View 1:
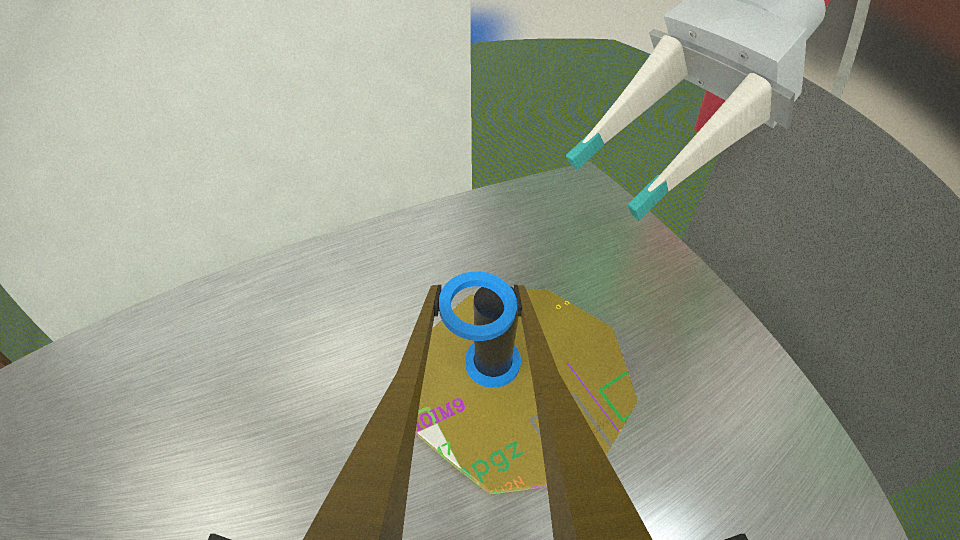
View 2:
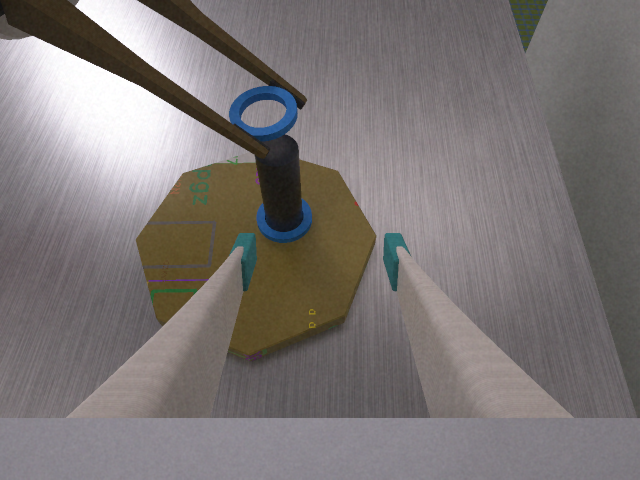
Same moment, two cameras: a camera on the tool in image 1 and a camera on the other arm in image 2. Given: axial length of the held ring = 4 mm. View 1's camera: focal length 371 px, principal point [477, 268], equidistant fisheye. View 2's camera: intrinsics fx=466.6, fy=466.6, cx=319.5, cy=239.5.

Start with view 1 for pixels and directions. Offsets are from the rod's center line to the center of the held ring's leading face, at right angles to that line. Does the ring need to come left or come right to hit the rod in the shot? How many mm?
Right, 8.1 mm

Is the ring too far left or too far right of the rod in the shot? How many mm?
Left, 8.1 mm

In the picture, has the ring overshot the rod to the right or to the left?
It has overshot to the left.

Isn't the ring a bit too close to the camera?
Yes

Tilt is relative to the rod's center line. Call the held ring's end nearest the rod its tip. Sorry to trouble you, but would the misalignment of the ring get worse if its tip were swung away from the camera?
Yes

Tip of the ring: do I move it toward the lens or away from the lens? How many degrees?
Toward the lens, 3°

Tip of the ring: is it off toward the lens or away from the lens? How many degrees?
Away from the lens, 3°

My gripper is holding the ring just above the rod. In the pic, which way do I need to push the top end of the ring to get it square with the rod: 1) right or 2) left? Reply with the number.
2

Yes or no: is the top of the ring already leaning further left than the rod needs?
no

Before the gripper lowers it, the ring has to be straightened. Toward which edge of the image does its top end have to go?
Left
